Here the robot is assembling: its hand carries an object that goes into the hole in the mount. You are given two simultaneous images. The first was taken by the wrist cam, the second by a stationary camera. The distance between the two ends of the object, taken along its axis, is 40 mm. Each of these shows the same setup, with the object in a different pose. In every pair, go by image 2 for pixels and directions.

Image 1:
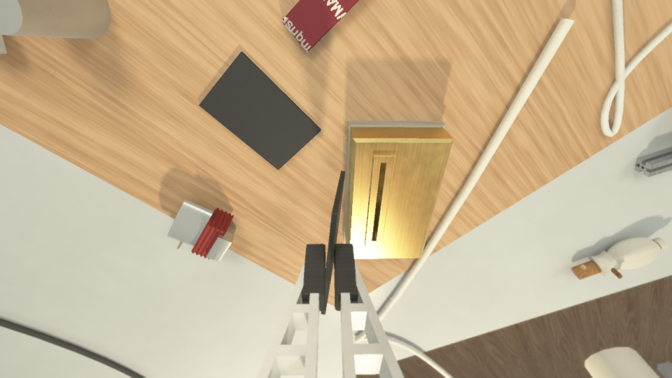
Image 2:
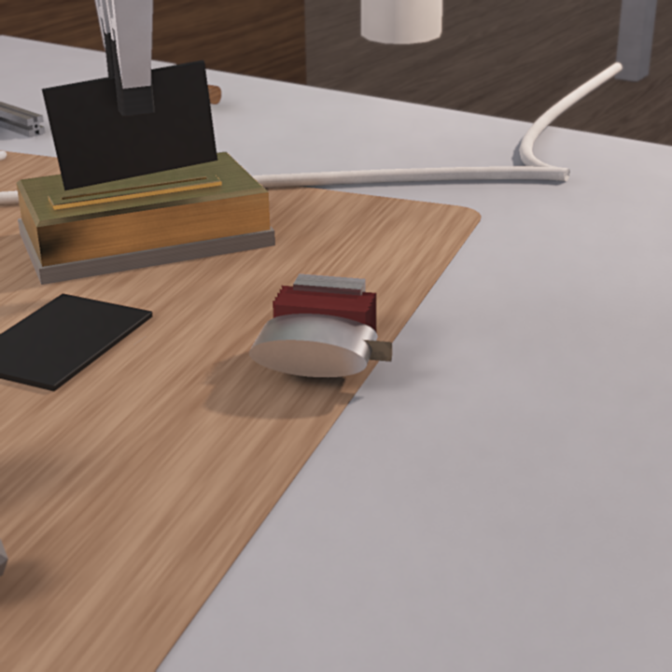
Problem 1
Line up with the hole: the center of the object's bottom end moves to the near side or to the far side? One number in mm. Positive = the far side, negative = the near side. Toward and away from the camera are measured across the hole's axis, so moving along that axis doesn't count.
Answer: 25
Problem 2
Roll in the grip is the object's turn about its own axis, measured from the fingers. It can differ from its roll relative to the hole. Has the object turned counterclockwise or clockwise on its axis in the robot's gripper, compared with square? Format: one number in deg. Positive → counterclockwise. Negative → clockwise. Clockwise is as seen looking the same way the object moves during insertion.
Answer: -5
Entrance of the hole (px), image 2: (135, 187)
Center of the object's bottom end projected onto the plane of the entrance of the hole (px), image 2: (145, 209)
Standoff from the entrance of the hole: 14 mm

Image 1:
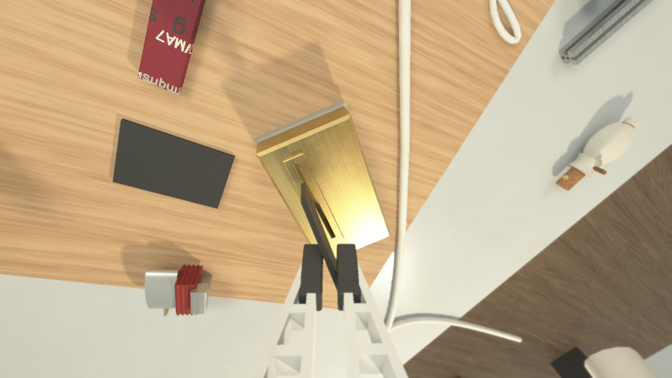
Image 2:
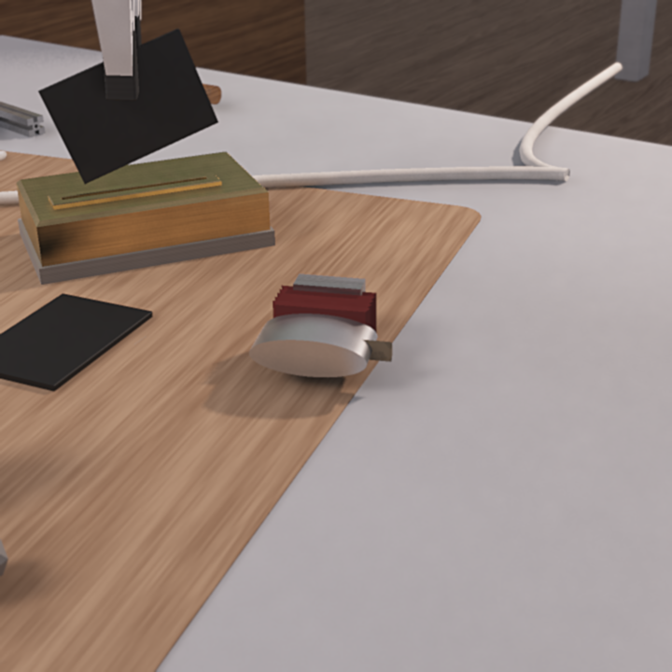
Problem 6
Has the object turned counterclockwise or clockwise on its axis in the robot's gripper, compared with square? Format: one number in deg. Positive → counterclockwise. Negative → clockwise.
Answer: 20
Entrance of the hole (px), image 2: (135, 187)
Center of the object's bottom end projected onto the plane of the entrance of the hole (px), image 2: (155, 186)
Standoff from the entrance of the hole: 14 mm

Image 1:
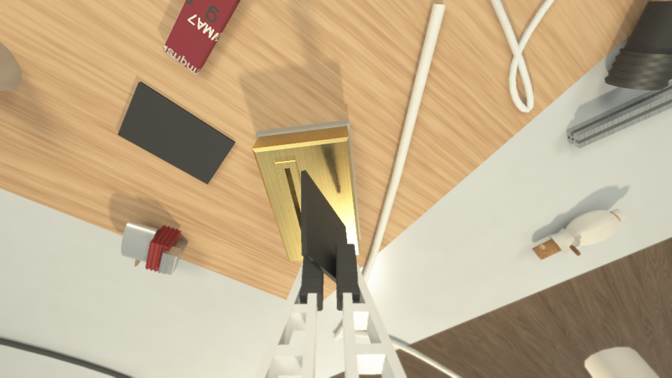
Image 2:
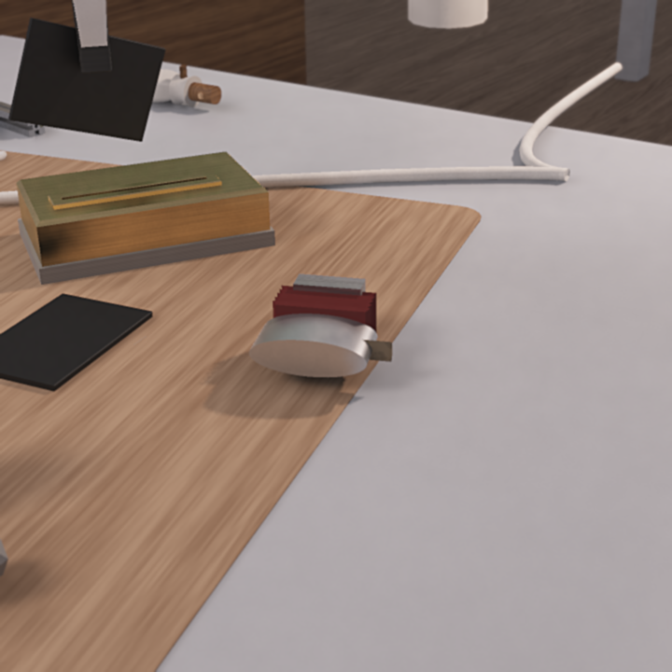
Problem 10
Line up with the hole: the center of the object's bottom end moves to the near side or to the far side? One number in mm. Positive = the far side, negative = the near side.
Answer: -18
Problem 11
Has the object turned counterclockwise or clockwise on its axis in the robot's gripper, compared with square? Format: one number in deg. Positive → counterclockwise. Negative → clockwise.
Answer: 21
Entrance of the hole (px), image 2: (135, 187)
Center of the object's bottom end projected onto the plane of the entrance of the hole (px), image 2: (83, 177)
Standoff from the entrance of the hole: 20 mm

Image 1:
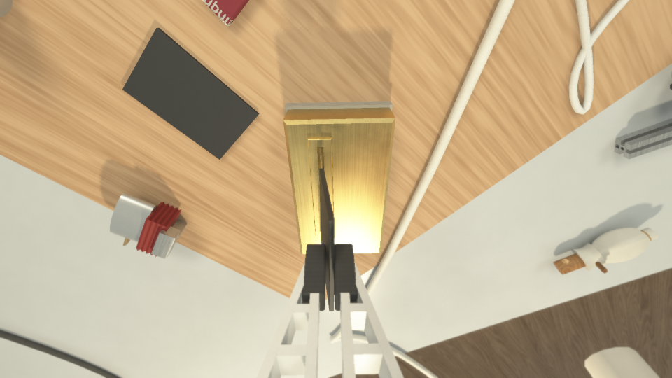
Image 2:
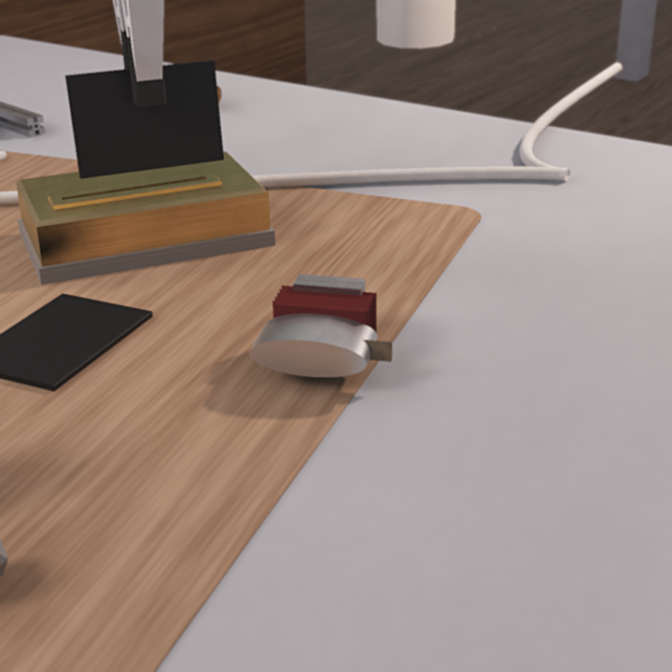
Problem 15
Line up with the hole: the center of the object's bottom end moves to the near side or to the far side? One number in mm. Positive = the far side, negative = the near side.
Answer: -1
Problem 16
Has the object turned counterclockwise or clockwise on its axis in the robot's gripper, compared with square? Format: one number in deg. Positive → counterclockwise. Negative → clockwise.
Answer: 0
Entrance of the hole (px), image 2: (135, 187)
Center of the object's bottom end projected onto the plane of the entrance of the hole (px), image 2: (154, 185)
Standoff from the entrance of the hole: 7 mm
